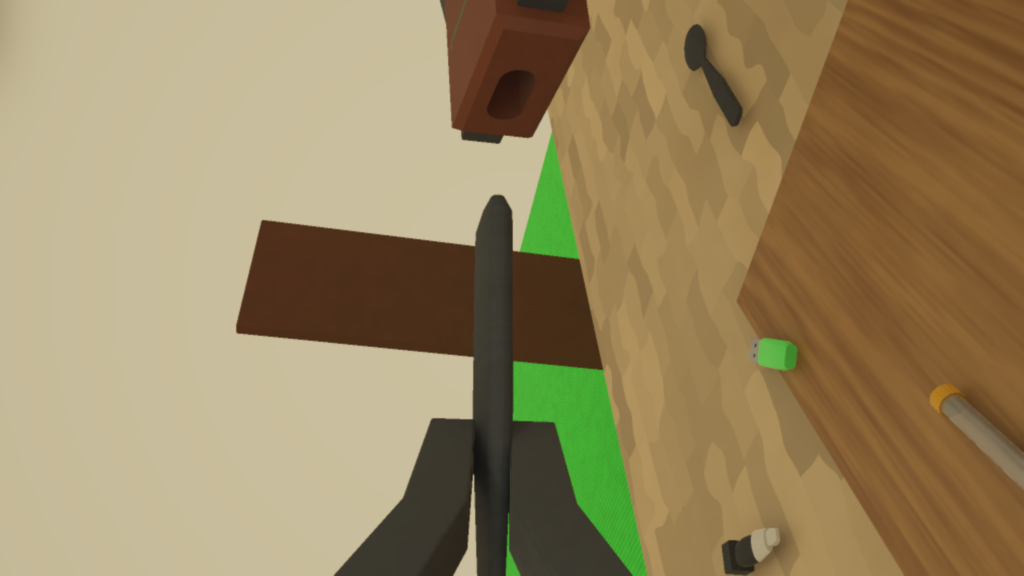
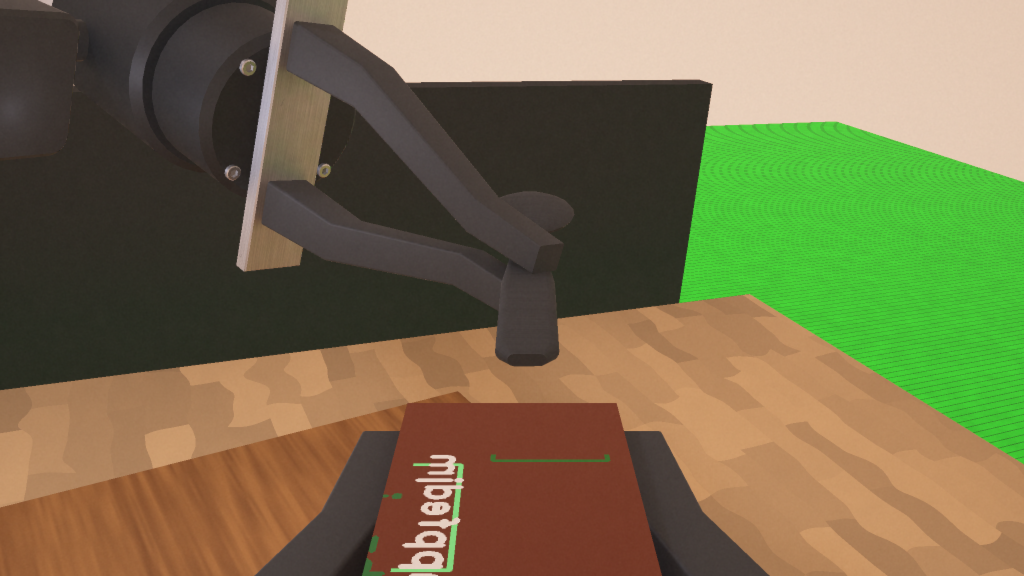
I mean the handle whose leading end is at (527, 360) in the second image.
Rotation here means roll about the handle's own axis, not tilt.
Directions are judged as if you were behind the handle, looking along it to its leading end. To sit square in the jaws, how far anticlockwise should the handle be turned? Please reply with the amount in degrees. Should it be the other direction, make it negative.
+15.7
